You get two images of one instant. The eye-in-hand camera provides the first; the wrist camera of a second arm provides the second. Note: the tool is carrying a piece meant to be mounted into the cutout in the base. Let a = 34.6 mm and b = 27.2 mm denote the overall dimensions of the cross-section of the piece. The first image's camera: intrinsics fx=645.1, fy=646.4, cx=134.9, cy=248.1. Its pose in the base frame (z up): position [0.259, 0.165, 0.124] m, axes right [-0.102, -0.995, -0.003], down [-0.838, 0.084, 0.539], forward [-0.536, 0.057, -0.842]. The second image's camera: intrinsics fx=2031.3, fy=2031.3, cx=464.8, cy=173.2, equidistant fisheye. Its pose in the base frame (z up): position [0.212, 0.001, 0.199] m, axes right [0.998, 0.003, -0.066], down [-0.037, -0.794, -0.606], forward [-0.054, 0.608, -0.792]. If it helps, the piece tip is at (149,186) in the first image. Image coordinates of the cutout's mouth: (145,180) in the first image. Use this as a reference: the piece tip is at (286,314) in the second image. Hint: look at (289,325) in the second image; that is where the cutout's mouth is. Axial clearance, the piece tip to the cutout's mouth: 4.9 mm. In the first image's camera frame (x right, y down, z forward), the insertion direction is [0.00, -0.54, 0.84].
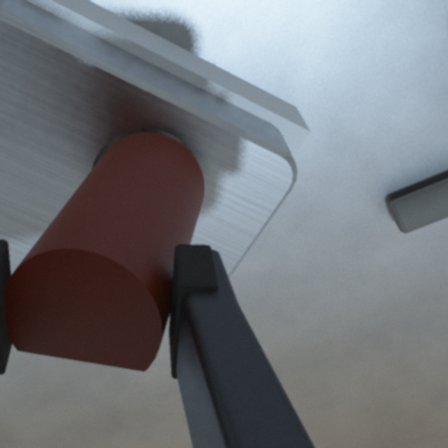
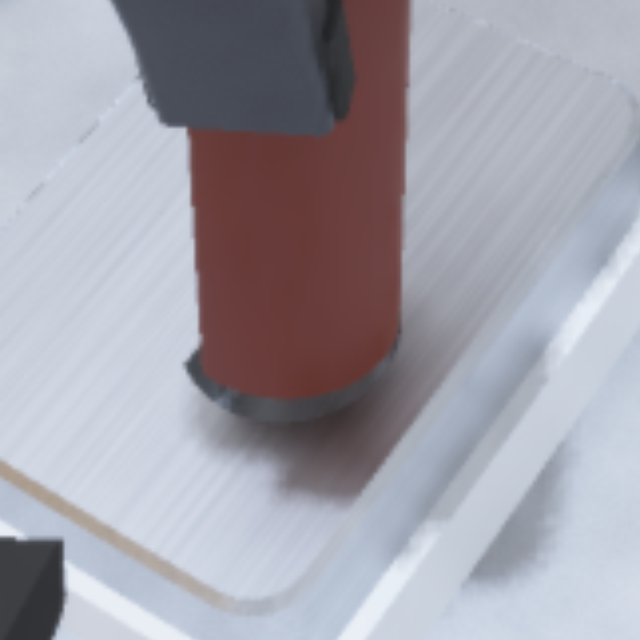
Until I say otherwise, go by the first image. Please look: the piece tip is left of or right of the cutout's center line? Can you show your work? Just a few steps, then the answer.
Leading end at (149,186), cutout at (145,180)
Gap along the axis ≈ 4.9 mm
Pushed straight in, it lands at (149,179)
Its miss has a component of 3.9 px right
Scale that way ≈ 3.14 px/mm
Offset = 3.9 / 3.14 = 1.2 mm
Answer: Right
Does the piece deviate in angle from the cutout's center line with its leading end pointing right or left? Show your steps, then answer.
Leading end at (149,186)
50 mm back along its center line: (111,261)
If it were straight, that would be at (152,279)
The difference has a component of 40.4 px left
At about 4.07 px/mm, that's 40.4 / 4.07 = 9.9 mm
Its tail end leans asin(9.9 / 50) = 11° that way, so its leading end points right
Answer: Right
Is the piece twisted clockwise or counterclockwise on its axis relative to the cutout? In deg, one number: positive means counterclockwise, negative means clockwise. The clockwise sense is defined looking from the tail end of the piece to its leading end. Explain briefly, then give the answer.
Across its leading end, its midline runs from (96,180) to (204,192)
Matched to the cutout, that would run from (101,158) to (197,213)
So it's rolled about 25° counterclockwise
Answer: 25
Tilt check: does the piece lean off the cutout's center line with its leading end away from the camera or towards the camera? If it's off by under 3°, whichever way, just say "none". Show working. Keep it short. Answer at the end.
Leading end at (149,186)
50 mm back along its center line: (111,261)
If it were straight, that would be at (152,279)
The difference has a component of 16.4 px towards the camera
At about 3.37 px/mm, that's 16.4 / 3.37 = 4.9 mm
Its tail end leans asin(4.9 / 50) = 6° that way, so its leading end points away from the camera
Answer: Away
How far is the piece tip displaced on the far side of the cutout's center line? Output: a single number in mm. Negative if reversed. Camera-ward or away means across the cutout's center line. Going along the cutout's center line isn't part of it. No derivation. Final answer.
-0.4
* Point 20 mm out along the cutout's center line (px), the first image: (146,211)
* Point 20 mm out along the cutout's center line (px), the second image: (270,250)
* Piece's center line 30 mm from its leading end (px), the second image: (283,166)
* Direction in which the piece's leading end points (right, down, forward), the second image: [-0.05, 0.75, 0.66]
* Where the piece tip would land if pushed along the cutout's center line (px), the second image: (290,332)
